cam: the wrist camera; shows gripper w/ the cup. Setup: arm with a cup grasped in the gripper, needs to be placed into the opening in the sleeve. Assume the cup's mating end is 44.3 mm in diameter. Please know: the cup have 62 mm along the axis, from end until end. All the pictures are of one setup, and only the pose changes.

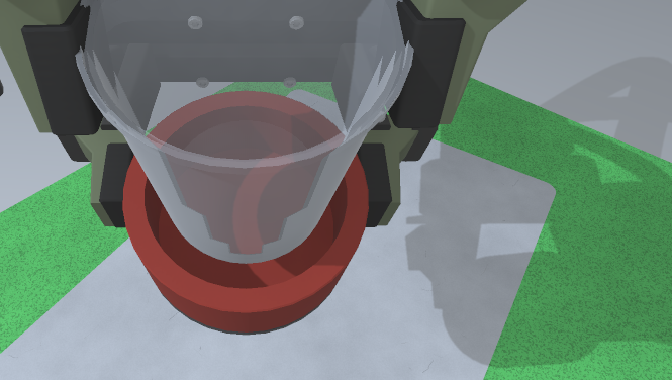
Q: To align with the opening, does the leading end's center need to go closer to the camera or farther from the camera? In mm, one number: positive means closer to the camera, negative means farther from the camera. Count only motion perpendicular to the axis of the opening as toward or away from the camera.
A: 0
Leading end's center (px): (245, 186)
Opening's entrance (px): (246, 189)
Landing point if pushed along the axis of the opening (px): (246, 189)
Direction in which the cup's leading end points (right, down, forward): [-0.01, 0.45, 0.89]
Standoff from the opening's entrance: 2 mm

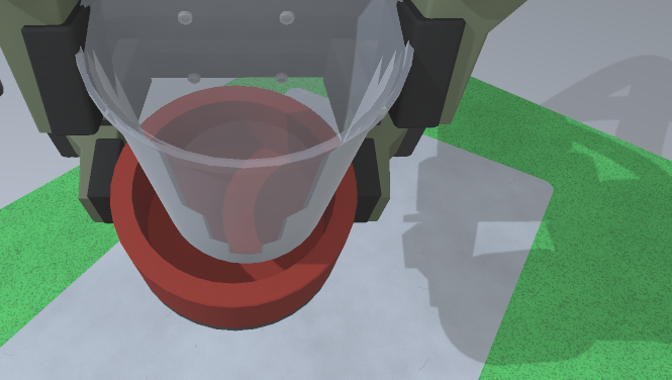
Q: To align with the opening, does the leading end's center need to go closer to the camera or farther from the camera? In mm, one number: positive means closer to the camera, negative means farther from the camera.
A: -1
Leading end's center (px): (245, 186)
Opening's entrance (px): (234, 183)
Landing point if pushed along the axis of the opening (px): (245, 187)
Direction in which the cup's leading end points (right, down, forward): [-0.01, 0.45, 0.89]
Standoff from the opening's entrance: 0 mm
